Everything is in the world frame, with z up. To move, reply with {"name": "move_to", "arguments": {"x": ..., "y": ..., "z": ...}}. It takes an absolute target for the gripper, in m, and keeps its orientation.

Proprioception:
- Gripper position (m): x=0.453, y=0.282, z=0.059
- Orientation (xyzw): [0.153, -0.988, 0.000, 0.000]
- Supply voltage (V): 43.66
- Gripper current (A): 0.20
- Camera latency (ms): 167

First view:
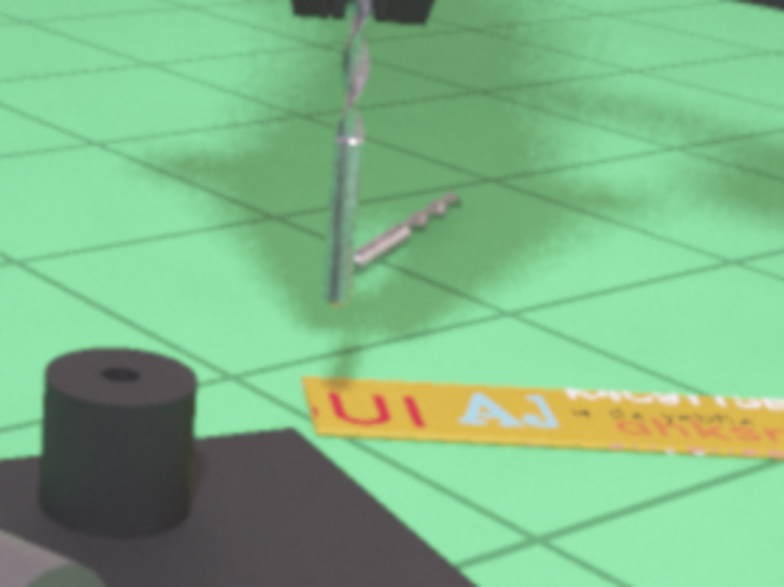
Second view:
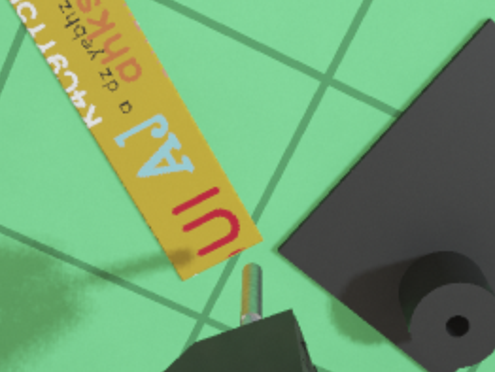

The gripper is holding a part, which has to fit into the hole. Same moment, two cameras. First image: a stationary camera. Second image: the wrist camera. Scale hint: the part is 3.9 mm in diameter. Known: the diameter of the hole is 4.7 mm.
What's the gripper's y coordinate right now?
0.282 m
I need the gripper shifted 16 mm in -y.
{"name": "move_to", "arguments": {"x": 0.453, "y": 0.266, "z": 0.059}}
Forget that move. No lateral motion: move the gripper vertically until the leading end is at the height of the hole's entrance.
{"name": "move_to", "arguments": {"x": 0.453, "y": 0.282, "z": 0.059}}
